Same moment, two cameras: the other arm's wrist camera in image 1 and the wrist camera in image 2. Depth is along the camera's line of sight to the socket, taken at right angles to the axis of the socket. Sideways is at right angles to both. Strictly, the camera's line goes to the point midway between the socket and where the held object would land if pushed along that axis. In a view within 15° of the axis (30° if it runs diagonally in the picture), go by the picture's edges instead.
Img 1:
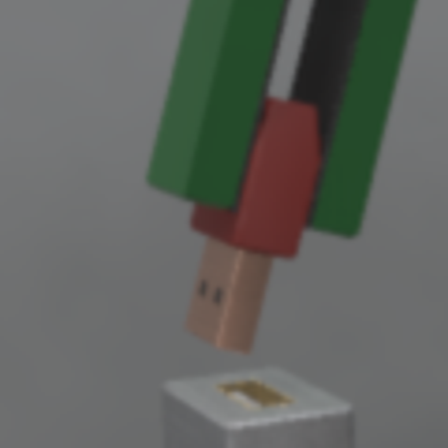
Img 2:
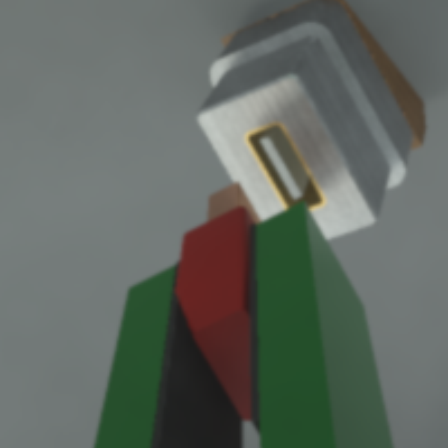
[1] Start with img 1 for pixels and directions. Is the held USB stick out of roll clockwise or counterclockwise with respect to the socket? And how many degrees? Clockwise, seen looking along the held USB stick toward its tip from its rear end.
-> clockwise, 1°
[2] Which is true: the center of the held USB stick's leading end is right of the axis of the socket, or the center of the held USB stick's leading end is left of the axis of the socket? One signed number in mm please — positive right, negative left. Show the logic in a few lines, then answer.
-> Tip at (216, 342), socket at (254, 393)
Gap along the axis ≈ 7.5 mm
Pushed straight in, it lands at (219, 403)
Its miss has a component of 35.1 px left
Scale that way ≈ 8.28 px/mm
Offset = 35.1 / 8.28 = 4.2 mm
Final answer: -4.2
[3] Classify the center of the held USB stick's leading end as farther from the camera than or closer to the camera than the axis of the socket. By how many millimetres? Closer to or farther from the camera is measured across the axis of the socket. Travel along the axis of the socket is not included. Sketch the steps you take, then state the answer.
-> Img 1: tip at (216, 342), socket at (254, 393)
Img 2: tip at (245, 225), socket at (285, 169)
Let g be the gap along the axis, d the offset away from img 1's camera, and s the offset to the right in img 1
s ≈ -4.2 mm
In img 1 it looks 6.3 mm out along the axis: 0.97 g + 0.24 d = 6.3
In img 2 it looks 8.7 mm out along the axis: 0.56 g - 0.72 d - 0.41 s = 8.7
Solving: g = 7.5 mm, d = -3.9 mm
Final answer: closer, 3.9 mm
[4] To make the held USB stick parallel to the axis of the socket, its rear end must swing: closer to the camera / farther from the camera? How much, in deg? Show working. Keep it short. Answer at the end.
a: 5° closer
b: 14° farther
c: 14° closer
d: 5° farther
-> If it were straight, the held USB stick would be seen about 78° from end-on
It's seen about 83° from end-on
Its rear end leans 83 - 78 = 5° farther from the camera, so its tip points closer to the camera
Final answer: a
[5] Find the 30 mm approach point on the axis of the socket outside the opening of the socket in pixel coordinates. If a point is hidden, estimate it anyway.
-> (242, 149)
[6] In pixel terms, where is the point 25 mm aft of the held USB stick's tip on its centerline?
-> (266, 138)
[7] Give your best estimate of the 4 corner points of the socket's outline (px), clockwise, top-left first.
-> (215, 385), (254, 380), (294, 402), (253, 408)
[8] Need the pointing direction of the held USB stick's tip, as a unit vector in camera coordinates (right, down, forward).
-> [-0.24, 0.97, 0.00]
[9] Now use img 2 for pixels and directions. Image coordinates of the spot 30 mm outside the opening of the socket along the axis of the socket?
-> (220, 316)
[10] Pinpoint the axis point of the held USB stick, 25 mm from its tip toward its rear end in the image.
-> (244, 337)
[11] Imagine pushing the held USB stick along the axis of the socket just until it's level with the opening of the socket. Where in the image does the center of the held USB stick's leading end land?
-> (259, 194)
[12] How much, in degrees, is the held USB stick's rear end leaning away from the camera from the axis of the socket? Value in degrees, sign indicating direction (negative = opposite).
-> -13
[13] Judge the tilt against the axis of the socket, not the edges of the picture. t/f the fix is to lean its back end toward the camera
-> false
